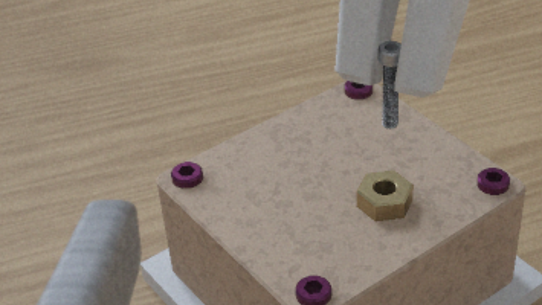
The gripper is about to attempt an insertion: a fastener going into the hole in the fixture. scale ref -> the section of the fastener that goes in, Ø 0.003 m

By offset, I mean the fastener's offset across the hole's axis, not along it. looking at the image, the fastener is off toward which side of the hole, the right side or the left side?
the right side

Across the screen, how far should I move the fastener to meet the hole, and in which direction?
0.7 mm to the left

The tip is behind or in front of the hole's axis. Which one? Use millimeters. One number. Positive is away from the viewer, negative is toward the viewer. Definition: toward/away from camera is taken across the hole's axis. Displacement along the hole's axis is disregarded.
2.4

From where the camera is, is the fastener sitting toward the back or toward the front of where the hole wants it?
back

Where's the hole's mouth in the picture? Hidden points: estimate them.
[385, 186]

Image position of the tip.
[390, 124]

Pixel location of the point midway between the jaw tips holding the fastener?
[387, 86]

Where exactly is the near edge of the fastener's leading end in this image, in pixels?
[390, 129]

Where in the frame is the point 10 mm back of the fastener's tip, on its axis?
[390, 81]

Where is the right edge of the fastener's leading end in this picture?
[398, 124]

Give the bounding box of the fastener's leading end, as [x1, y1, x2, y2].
[382, 119, 398, 129]

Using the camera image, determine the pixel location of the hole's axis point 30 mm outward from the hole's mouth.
[387, 58]

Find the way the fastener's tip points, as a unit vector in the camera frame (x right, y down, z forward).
[0.04, 0.75, 0.66]

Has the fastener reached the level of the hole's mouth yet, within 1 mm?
No

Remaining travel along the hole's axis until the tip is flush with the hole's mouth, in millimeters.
13.4 mm

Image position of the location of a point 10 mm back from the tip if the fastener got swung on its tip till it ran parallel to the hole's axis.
[391, 81]

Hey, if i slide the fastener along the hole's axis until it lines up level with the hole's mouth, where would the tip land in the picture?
[389, 178]

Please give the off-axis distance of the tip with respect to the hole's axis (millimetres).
2.5 mm
